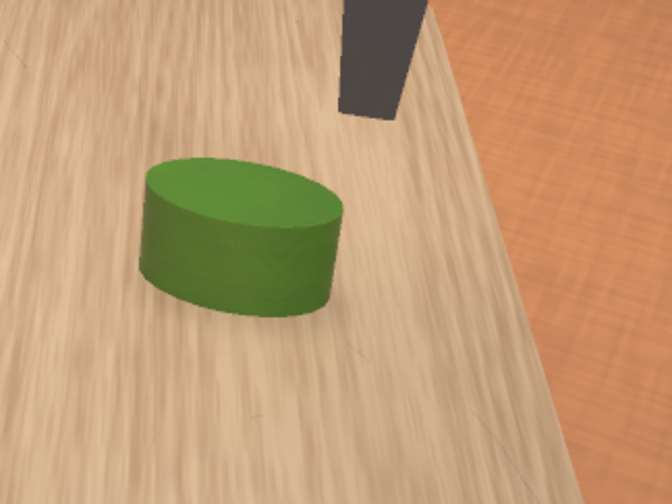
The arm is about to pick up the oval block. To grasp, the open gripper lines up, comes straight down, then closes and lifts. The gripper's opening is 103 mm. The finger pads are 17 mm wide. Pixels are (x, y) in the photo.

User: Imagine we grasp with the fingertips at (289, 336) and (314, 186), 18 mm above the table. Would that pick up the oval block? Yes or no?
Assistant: Yes
